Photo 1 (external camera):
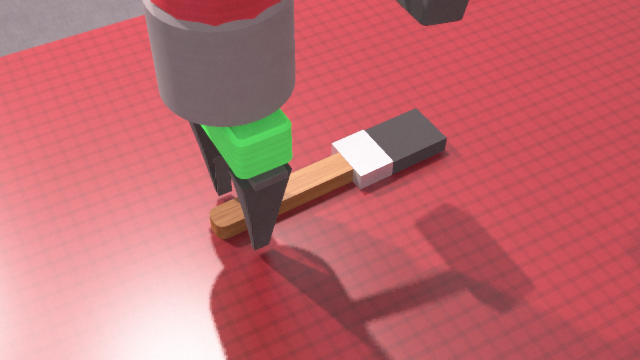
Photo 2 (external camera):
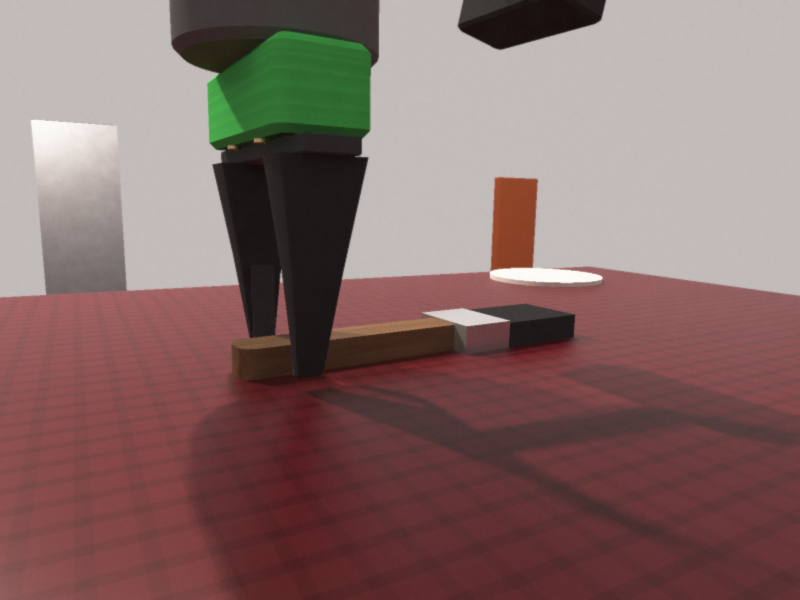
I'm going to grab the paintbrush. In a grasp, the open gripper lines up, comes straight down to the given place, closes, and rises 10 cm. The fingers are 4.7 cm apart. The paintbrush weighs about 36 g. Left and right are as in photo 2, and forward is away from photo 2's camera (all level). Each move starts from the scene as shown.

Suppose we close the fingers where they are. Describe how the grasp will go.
It's held firmly, and lifts cleanly.

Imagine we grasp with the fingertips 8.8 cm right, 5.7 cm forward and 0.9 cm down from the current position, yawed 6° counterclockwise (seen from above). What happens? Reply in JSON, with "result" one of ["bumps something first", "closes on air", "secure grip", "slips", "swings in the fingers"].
{"result": "bumps something first"}

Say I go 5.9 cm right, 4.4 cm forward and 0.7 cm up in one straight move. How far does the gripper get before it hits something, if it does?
All the way

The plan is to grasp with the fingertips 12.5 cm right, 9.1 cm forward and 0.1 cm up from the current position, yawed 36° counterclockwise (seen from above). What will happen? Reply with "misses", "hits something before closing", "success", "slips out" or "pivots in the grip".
slips out

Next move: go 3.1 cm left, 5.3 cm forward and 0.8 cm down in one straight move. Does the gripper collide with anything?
Yes

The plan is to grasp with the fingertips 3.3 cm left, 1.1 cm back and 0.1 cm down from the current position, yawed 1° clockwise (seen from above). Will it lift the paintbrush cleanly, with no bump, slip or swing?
No

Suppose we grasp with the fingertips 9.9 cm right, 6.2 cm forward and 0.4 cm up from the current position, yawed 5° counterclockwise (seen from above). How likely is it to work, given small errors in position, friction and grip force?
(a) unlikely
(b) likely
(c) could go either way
b

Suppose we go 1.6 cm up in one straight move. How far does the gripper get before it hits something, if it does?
All the way

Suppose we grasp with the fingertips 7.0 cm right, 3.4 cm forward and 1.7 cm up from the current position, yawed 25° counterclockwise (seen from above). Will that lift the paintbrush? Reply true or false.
false

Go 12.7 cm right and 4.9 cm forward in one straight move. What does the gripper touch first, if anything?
The paintbrush

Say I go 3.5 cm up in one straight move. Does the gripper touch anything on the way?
No.

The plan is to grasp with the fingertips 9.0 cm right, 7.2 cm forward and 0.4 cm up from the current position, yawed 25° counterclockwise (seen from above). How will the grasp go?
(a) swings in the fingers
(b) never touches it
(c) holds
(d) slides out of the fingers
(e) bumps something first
e

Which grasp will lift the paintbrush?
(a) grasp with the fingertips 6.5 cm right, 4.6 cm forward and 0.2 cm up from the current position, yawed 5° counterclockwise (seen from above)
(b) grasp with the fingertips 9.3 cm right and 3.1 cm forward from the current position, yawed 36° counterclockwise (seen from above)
(a)
